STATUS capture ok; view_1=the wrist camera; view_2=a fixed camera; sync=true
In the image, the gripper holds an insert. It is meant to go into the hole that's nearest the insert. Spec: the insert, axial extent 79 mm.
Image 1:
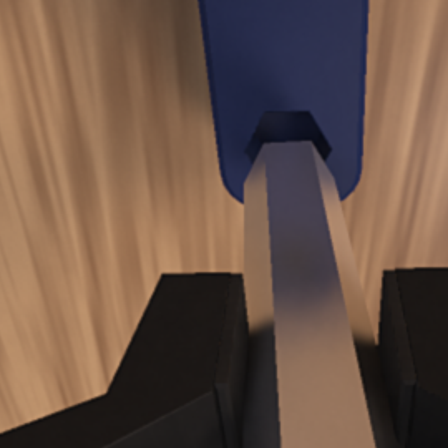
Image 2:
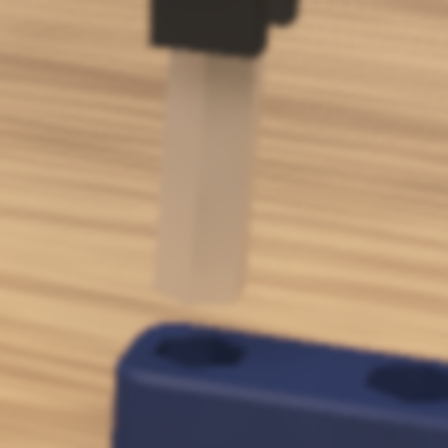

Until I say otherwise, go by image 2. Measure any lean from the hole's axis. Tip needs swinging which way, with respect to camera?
Toward the camera.
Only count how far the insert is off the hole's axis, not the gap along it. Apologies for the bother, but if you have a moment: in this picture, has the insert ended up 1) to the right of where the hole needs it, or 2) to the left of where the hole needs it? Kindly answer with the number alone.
2
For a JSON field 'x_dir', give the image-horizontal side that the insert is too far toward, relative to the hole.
left
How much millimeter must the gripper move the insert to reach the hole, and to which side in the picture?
1 mm to the right
